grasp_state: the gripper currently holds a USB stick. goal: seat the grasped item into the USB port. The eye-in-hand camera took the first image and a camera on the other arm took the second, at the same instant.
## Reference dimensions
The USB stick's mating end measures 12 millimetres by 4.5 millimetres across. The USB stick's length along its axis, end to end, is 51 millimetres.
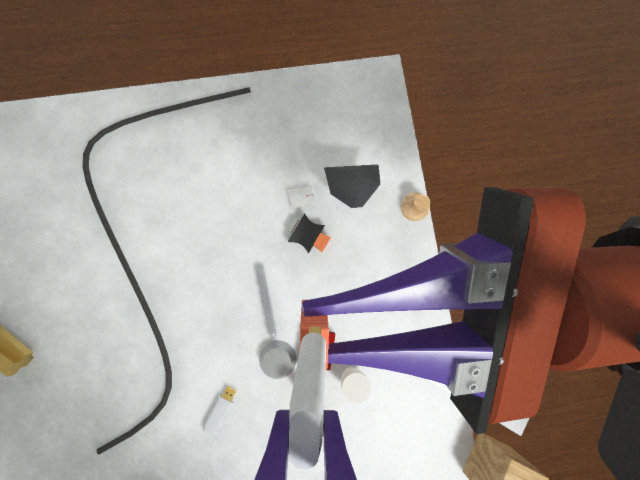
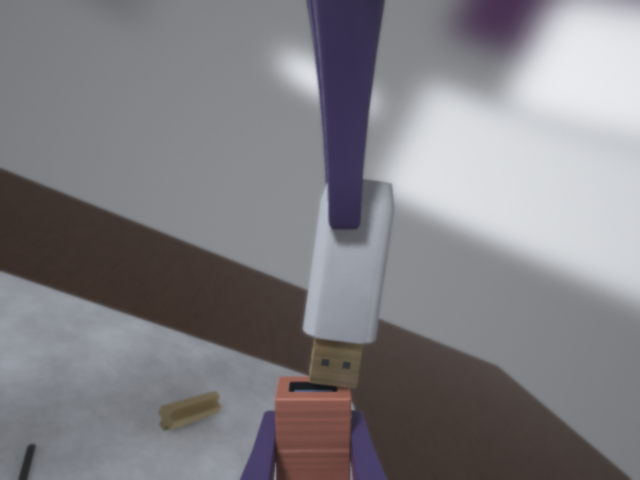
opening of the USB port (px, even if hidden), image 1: [314, 349]
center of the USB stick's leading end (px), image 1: [315, 341]
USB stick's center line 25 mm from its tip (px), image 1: [311, 378]
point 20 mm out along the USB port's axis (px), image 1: [314, 386]
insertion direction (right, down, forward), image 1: [-0.02, -0.30, 0.95]
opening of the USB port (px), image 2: [313, 386]
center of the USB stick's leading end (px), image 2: [332, 382]
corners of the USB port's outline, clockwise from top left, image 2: [289, 381], [336, 381], [338, 391], [288, 392]
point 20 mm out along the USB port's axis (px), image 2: [313, 310]
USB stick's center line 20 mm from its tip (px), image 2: [343, 304]
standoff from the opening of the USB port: 1 mm
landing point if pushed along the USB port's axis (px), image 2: [332, 387]
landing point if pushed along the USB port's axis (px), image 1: [315, 339]
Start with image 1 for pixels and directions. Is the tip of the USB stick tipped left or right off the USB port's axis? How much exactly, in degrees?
3.3 degrees right
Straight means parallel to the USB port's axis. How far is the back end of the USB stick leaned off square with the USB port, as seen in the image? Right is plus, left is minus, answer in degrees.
-3.3°
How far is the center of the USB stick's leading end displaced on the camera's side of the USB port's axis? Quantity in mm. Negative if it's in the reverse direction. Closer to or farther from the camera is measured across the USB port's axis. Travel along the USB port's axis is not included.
5
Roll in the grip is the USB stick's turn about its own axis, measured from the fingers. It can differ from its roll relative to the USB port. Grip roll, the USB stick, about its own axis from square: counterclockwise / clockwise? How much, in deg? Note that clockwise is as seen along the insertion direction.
0.2 degrees clockwise
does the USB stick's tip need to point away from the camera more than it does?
no
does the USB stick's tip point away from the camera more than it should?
yes
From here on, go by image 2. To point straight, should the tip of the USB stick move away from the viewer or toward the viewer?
away
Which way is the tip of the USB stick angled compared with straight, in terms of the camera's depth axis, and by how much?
Toward the camera, 3.8°
